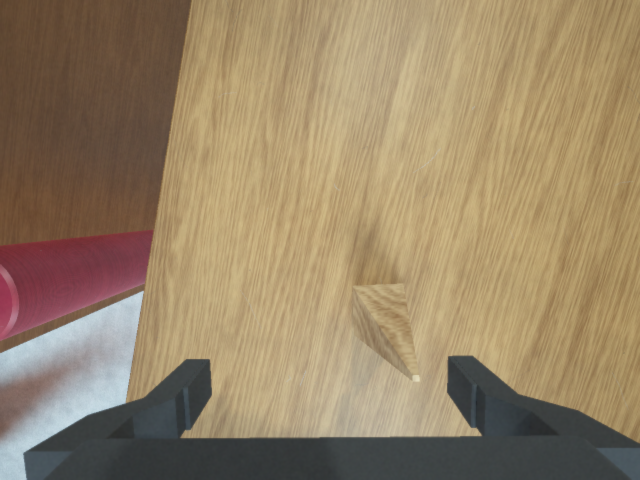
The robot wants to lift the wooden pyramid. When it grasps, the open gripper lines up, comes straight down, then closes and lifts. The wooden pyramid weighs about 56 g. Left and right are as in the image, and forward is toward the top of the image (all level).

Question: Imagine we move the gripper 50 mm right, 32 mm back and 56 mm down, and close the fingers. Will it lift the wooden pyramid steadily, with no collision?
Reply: Yes.

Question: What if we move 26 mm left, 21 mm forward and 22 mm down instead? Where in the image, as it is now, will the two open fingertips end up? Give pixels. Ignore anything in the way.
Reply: (172, 308) and (372, 304)

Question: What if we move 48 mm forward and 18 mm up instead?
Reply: (184, 267) and (477, 261)

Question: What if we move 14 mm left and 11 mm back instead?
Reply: (178, 401) and (410, 399)

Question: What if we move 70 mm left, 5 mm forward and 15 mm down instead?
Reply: (70, 346) and (275, 343)

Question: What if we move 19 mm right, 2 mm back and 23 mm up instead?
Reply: (241, 425) and (537, 422)

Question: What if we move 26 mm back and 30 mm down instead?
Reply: (235, 392) and (420, 390)

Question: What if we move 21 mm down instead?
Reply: (229, 351) and (427, 348)
